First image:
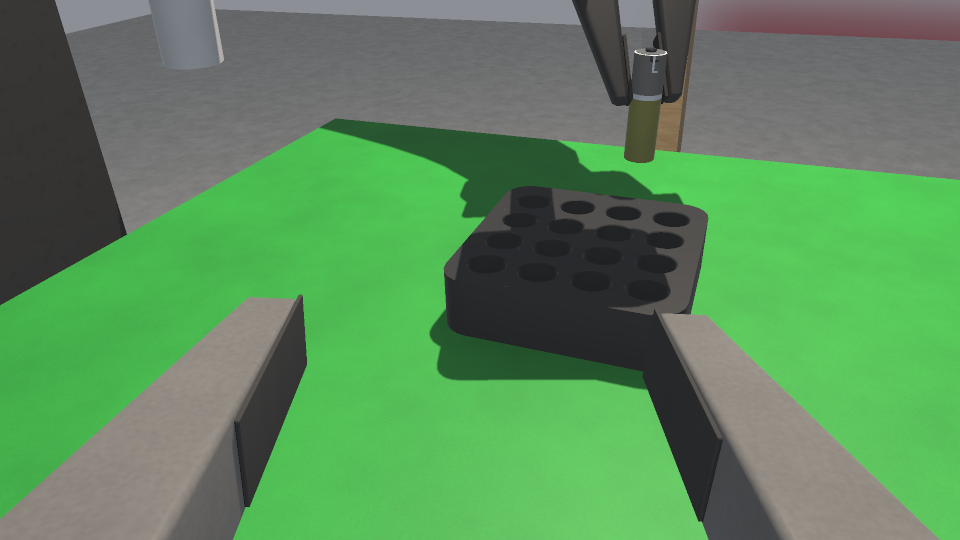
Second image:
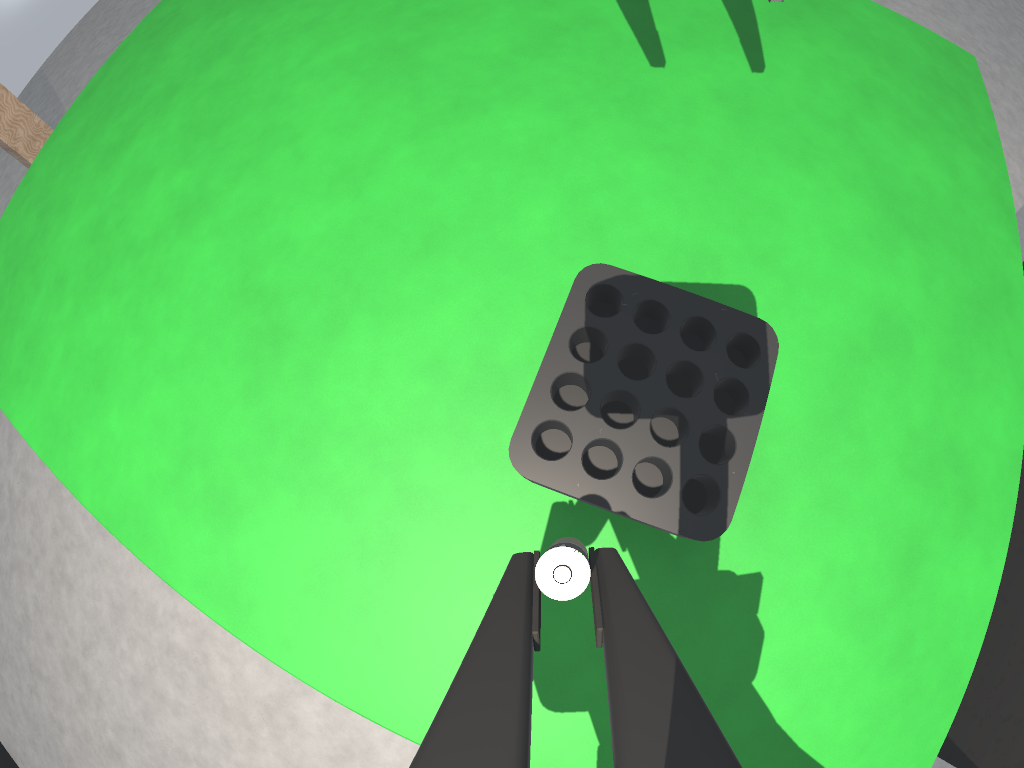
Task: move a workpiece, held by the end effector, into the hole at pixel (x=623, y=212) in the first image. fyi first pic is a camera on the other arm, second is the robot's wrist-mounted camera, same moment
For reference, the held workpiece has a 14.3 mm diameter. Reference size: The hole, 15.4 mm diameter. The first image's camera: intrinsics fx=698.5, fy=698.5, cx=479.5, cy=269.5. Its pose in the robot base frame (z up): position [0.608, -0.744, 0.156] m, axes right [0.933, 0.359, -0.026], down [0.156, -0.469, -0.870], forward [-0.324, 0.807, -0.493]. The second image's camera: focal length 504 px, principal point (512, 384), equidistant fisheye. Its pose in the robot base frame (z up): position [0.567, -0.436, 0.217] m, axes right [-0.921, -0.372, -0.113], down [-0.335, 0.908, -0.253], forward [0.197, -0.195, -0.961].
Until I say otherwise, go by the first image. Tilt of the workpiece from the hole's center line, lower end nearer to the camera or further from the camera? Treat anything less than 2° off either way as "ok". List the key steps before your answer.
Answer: If it were straight, the workpiece would be seen about 70° from end-on
It's seen about 70° from end-on
Its top leans 70 - 70 = 0°
Answer: ok
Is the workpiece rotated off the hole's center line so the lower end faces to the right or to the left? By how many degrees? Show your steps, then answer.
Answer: Lower end at (638, 158)
50 mm back along its center line: (650, 51)
If it were straight, that would be at (648, 51)
The difference has a component of 2.5 px to the right
At about 2.31 px/mm, that's 2.5 / 2.31 = 1.1 mm
Its top leans asin(1.1 / 50) = 1° that way, so its lower end points to the left
Answer: 1° left
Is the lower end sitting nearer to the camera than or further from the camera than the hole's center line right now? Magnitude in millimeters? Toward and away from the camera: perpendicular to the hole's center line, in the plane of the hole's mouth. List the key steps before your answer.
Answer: Lower end at (638, 158), hole at (623, 212)
Gap along the axis ≈ 11.5 mm
Pushed straight in, it lands at (636, 180)
Its miss has a component of 32.7 px further from the camera
Scale that way ≈ 0.86 px/mm
Offset = 32.7 / 0.86 = 38.0 mm
Answer: 38.0 mm further
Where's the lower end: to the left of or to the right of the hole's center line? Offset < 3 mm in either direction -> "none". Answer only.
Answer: right
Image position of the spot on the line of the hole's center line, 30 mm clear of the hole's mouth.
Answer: (628, 147)
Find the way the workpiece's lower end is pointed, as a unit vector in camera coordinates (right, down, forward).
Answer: [0.00, 0.87, 0.49]
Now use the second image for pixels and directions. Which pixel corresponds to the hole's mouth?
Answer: (602, 458)
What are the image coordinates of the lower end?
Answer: (567, 556)
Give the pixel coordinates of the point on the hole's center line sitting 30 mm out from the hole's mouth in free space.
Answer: (608, 448)
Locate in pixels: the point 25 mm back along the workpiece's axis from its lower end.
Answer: (565, 564)
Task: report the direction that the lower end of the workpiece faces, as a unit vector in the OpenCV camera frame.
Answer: [0.14, 0.25, 0.96]
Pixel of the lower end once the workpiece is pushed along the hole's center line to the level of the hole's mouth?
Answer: (567, 554)
